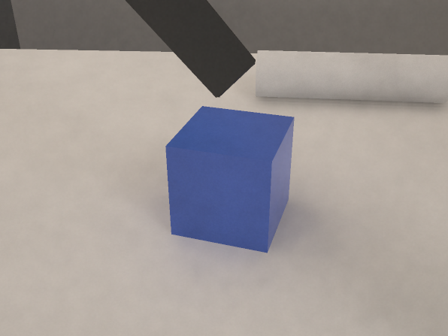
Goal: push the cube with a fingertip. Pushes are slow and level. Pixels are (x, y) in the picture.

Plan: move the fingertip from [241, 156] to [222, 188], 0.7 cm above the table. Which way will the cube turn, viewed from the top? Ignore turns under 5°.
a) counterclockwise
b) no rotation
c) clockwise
a
